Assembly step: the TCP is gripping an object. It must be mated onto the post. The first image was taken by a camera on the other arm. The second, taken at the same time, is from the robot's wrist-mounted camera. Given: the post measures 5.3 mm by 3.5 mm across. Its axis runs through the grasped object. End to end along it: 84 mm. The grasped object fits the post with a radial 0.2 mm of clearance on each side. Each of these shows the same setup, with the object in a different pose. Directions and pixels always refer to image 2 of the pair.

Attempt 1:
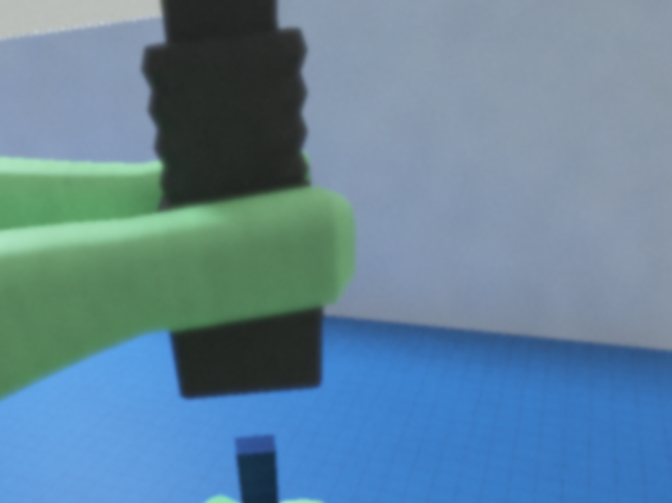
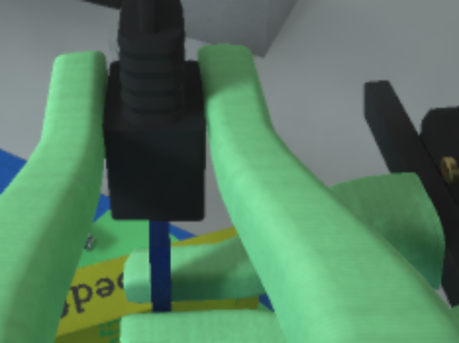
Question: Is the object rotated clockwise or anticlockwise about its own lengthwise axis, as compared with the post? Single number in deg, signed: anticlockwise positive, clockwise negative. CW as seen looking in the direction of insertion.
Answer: 0
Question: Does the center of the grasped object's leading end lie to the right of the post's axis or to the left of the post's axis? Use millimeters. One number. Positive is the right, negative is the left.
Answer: 0
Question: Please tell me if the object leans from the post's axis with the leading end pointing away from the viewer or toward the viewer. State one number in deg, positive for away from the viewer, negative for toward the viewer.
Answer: 0

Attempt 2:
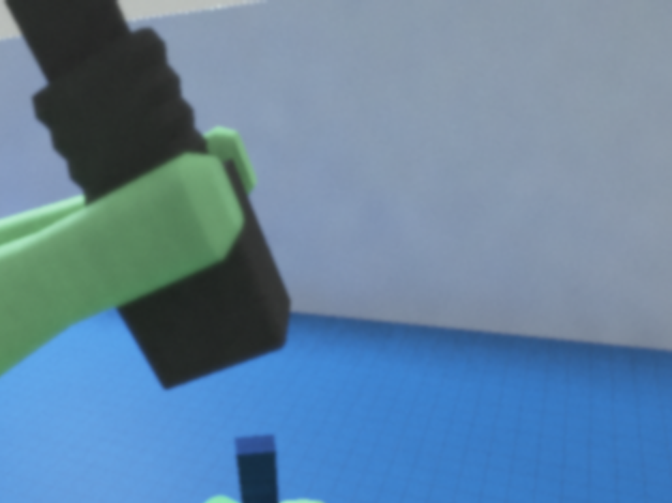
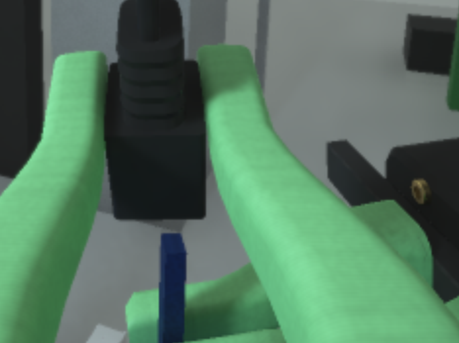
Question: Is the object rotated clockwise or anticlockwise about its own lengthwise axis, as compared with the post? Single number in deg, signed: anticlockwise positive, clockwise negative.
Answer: -8
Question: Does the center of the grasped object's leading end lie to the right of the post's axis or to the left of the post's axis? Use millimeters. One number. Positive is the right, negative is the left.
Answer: -3
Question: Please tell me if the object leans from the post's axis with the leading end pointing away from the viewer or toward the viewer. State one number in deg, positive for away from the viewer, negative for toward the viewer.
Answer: 20
